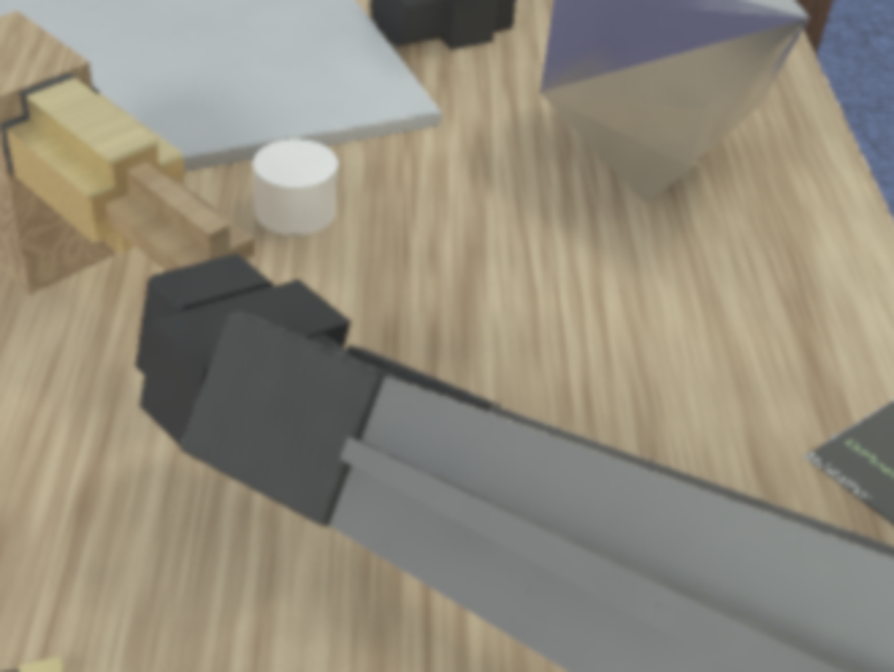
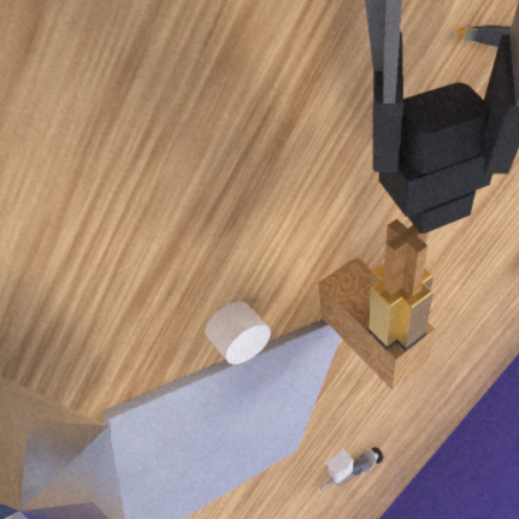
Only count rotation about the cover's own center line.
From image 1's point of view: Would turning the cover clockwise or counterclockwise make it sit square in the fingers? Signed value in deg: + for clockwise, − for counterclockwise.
+28

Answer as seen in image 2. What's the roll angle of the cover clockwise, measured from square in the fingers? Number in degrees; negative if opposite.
-28

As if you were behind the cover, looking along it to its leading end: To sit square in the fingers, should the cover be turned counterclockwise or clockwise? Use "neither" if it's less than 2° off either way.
Clockwise
